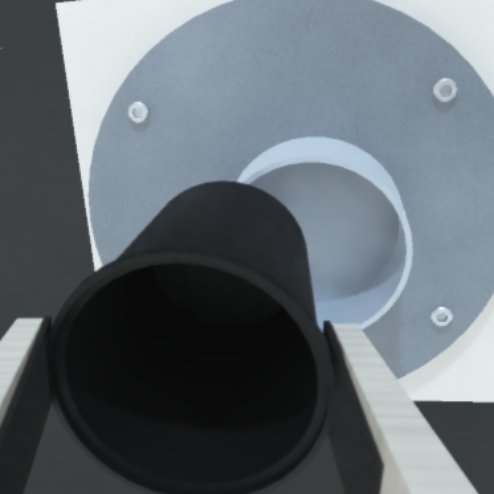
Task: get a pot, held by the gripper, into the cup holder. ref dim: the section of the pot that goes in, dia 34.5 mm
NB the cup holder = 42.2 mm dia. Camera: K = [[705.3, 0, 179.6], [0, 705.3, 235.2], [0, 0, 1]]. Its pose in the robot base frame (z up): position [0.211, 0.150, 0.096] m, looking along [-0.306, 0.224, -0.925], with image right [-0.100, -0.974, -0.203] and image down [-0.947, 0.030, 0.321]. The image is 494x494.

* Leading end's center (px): (226, 257)
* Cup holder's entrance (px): (310, 252)
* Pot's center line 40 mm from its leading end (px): (195, 355)
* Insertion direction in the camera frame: [0.20, -0.32, 0.93]
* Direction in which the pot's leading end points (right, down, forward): [0.18, -0.37, 0.91]
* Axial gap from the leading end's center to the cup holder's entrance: 13.3 mm
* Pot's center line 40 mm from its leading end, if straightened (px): (191, 344)
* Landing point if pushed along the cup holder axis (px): (234, 237)
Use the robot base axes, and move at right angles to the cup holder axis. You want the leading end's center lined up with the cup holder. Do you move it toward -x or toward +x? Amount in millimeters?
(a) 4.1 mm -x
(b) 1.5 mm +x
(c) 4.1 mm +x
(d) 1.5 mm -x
a
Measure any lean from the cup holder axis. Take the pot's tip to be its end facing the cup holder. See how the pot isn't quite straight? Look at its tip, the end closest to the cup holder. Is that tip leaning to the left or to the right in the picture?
Left
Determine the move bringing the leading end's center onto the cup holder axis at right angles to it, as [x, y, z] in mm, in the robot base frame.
[-4.1, -17.1, 0.0]
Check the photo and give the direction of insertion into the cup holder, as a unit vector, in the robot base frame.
[0.00, 0.00, -1.00]
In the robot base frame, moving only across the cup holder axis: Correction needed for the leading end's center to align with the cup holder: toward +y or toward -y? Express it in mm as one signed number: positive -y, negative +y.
+17.1
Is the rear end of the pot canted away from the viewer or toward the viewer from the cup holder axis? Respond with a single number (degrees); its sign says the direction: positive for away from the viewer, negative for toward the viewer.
+2.6
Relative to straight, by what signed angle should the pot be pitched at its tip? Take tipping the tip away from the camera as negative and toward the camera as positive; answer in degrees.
-2.6°
